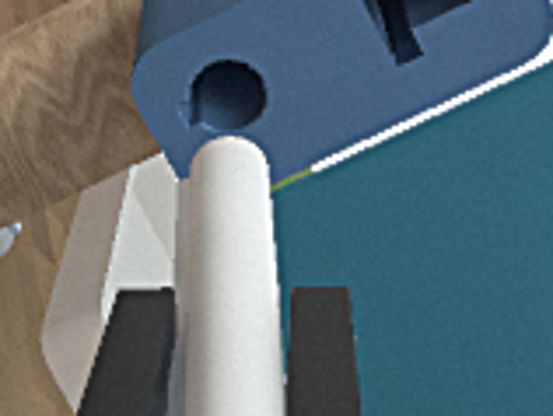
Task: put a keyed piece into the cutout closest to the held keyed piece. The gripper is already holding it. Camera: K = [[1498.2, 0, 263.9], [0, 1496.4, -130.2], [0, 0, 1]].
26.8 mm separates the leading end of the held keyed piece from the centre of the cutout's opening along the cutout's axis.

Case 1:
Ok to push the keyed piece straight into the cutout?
No. Twist the keyed piece 6 deg counterclockwise, as seen from its tail end. Then guide it straight in.

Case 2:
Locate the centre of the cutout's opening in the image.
(227, 96)

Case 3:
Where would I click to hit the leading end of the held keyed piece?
(229, 172)

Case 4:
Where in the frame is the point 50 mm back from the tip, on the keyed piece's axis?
(234, 373)

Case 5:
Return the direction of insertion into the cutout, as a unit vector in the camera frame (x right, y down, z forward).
[-0.03, -0.26, 0.96]

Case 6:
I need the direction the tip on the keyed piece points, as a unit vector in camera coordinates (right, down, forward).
[-0.03, -0.26, 0.96]

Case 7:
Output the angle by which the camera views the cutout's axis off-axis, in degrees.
24 deg

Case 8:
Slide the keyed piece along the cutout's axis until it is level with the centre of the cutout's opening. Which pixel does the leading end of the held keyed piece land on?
(227, 97)

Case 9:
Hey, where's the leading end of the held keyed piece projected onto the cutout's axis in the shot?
(229, 171)

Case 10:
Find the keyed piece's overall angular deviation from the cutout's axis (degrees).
0 deg
